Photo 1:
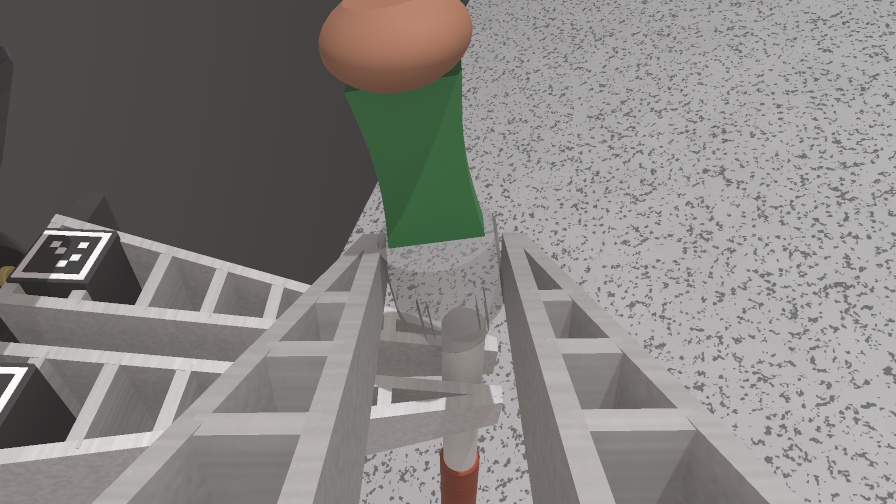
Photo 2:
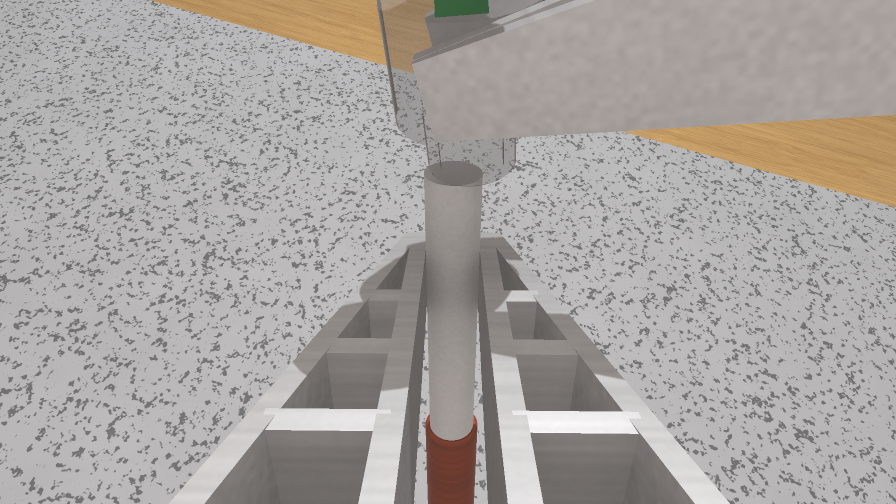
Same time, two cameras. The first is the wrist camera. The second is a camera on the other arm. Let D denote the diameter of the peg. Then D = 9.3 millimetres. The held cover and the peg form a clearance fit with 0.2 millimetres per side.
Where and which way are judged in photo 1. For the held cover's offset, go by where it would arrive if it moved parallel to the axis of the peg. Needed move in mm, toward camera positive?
-3 mm
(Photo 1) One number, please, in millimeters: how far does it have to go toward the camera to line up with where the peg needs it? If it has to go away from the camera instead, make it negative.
-3 mm
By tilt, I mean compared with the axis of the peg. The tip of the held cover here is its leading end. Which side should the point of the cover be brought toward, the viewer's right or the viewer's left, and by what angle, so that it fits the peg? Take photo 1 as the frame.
The viewer's left, 9°
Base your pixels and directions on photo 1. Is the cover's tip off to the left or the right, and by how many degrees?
The right, 9°
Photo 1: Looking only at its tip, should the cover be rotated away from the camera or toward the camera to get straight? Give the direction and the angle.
Away from the camera, 4°
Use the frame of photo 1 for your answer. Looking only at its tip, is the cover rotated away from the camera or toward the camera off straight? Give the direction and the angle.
Toward the camera, 4°
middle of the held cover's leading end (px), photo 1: (456,328)
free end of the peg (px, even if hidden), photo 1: (463,324)
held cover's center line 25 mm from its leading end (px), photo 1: (436,229)
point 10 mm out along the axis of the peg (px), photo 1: (464,292)
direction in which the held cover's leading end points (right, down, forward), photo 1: [0.15, 0.76, 0.63]
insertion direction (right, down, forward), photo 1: [0.00, 0.72, 0.70]
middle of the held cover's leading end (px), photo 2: (472,162)
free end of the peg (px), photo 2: (453,172)
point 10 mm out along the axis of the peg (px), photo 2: (453,110)
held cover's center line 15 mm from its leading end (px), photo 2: (465,67)
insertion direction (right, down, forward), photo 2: [0.00, 0.84, 0.55]
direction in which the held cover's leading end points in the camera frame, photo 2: [0.08, 0.74, 0.66]
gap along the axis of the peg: 2 mm
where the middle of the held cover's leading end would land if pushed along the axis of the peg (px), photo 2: (471,177)
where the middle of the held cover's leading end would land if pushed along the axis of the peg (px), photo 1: (456,335)
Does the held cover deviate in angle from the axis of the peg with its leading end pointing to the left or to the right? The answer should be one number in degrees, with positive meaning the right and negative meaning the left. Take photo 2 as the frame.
5
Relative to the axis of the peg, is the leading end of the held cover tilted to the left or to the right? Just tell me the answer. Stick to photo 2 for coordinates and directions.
right
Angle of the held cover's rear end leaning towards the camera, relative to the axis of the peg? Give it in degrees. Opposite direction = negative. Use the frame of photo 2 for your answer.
9
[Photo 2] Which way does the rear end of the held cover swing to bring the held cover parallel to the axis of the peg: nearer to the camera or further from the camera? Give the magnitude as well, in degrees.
further, 9°
